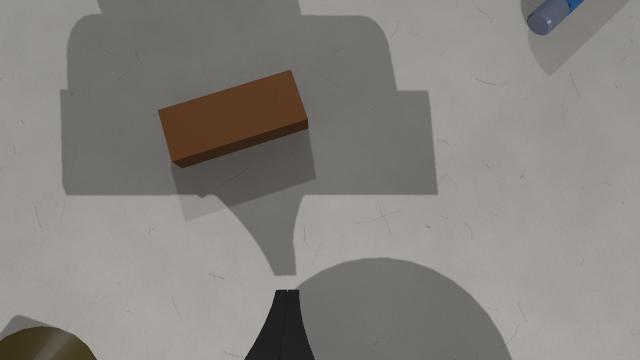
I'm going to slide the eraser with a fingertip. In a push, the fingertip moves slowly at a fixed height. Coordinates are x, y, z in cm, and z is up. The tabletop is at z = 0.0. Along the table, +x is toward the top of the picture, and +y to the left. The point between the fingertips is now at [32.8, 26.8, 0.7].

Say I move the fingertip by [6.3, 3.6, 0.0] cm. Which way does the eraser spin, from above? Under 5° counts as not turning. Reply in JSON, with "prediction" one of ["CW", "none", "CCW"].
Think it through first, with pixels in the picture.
The push goes from [288, 294] to [199, 130].
In the picture, it goes mostly up.
The center of mass is at [235, 119].
The push's line passes left of the center of mass.
Pushing up, left of the center of mass, turns it clockwise.
Answer: {"prediction": "CW"}
